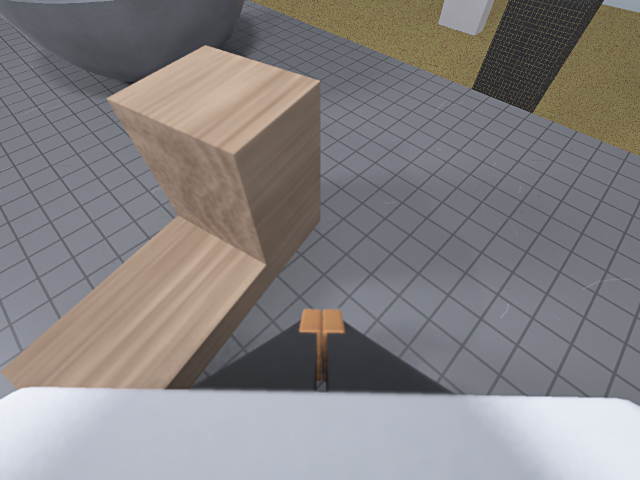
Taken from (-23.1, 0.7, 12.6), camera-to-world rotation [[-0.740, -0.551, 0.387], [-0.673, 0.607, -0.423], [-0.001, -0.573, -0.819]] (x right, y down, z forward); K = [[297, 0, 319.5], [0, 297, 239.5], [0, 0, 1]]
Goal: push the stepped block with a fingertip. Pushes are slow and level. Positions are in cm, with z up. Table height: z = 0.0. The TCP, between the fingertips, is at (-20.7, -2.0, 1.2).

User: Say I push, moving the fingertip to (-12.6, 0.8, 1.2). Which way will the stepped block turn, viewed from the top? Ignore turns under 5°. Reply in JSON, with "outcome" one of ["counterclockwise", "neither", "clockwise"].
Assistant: {"outcome": "clockwise"}

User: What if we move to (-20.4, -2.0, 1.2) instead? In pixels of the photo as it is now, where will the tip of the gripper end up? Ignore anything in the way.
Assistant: (317, 326)

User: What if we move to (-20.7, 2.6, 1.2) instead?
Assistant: (225, 436)

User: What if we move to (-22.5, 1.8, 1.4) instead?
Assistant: (282, 461)

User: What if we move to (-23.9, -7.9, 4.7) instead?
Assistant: (513, 230)
